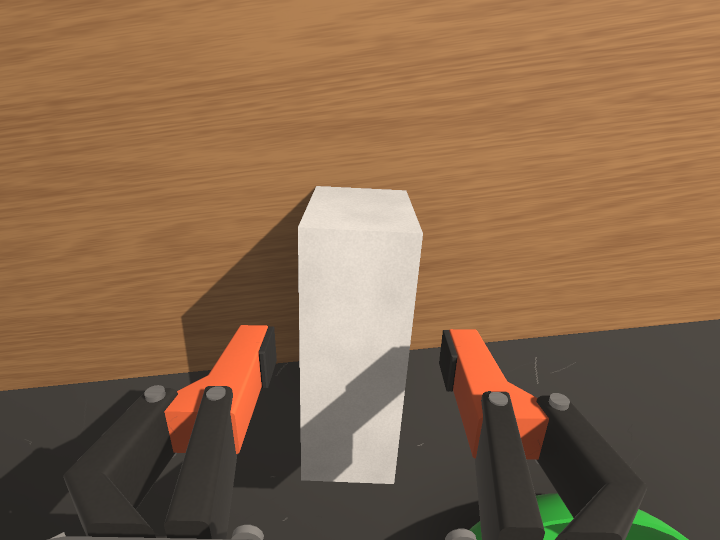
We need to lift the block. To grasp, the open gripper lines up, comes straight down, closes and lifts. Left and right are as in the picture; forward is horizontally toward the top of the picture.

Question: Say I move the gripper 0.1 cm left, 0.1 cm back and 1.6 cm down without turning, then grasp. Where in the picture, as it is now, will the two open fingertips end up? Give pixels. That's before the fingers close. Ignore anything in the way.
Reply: (282, 321) and (431, 324)

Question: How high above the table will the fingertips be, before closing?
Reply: 5.5 cm

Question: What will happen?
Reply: It's held firmly, and lifts cleanly.
